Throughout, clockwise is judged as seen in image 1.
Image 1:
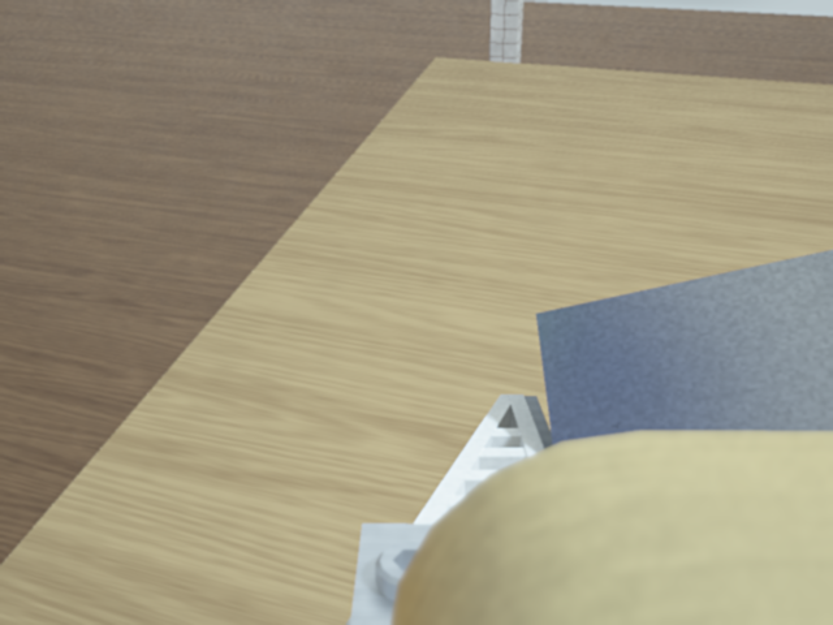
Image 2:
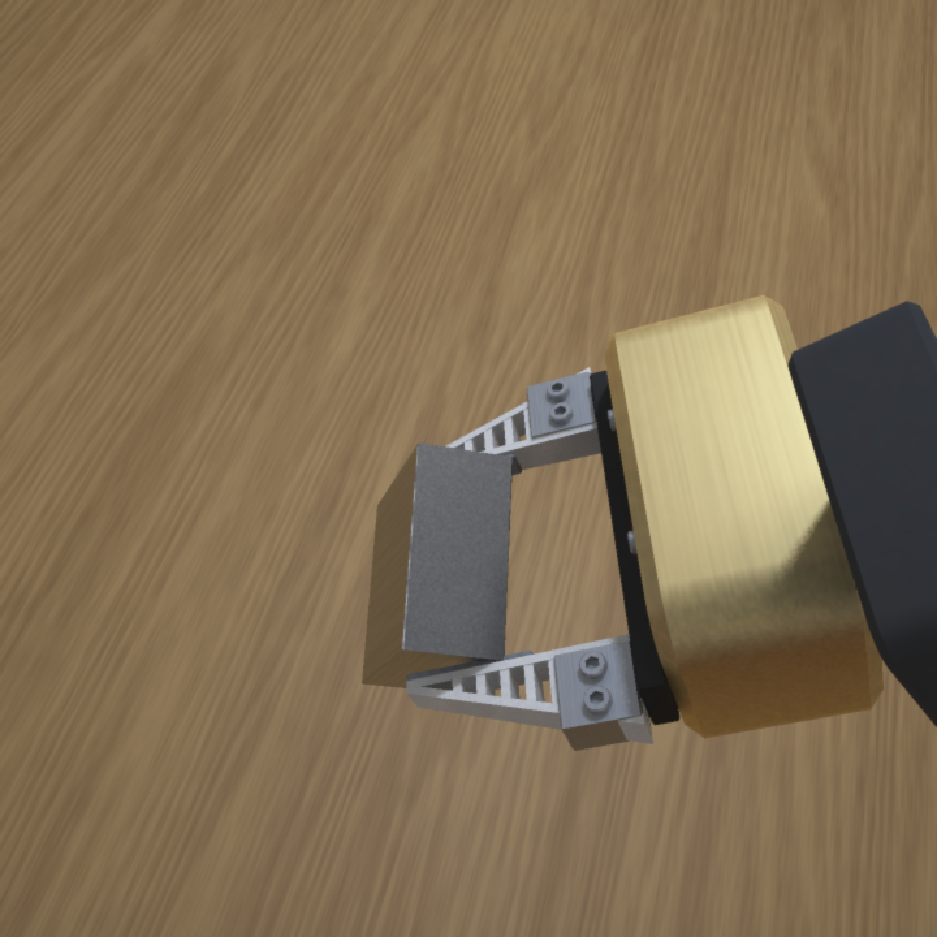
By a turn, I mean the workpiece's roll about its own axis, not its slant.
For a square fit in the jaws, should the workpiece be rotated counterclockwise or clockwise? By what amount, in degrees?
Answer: Clockwise, 20°
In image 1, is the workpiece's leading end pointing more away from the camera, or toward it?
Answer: Away
